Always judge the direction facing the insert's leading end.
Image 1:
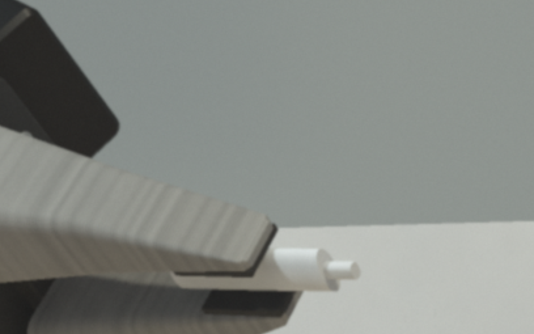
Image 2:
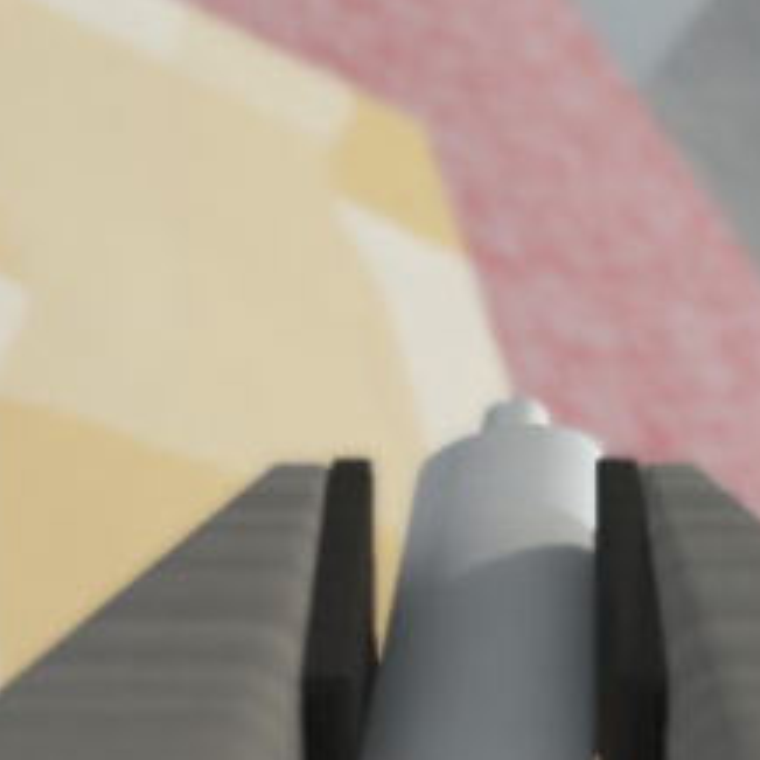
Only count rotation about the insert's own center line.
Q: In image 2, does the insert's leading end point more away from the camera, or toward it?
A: away
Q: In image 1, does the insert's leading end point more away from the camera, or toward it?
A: toward
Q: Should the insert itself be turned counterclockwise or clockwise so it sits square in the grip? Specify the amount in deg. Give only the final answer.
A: 11 degrees counterclockwise
